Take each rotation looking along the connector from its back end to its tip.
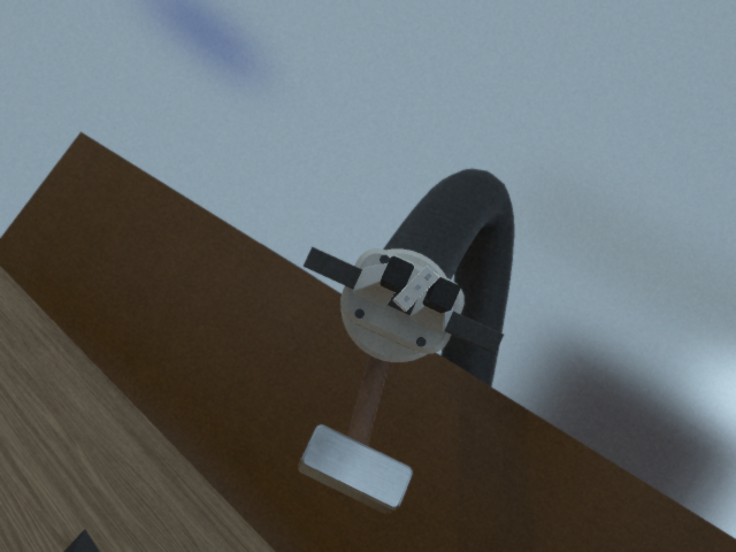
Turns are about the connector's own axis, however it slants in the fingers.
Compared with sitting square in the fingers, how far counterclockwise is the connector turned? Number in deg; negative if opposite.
+20
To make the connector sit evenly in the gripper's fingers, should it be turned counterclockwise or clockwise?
Clockwise
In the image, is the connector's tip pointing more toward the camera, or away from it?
Toward
